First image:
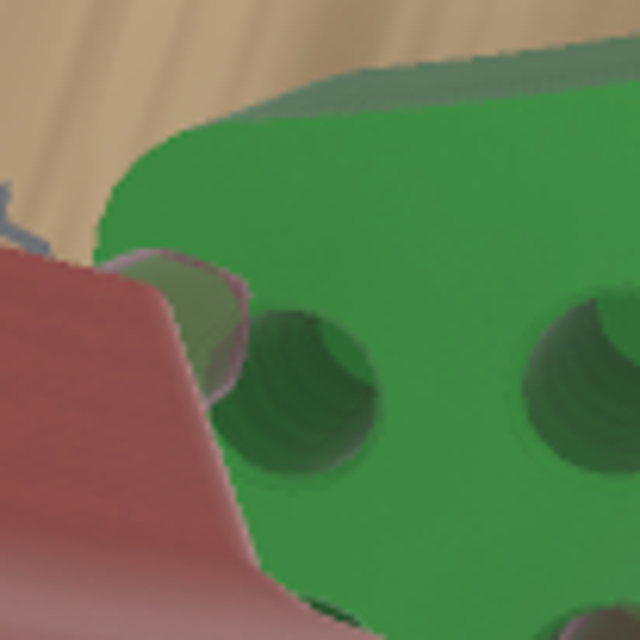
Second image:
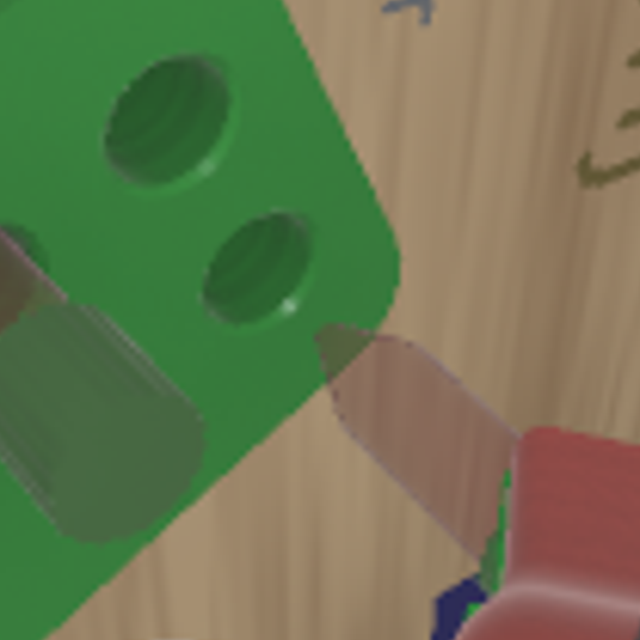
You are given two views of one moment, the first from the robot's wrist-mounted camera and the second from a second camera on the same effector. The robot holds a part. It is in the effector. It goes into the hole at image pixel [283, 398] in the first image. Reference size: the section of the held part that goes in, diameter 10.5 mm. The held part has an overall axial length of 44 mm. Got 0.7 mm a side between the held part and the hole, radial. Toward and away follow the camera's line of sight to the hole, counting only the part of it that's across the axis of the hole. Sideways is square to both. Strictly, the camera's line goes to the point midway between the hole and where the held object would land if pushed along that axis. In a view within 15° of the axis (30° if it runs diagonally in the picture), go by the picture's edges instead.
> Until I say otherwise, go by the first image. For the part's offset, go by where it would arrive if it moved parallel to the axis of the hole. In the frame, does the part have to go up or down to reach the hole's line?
It has to go down in the frame.
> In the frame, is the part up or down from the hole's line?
It's up from the line in the frame.
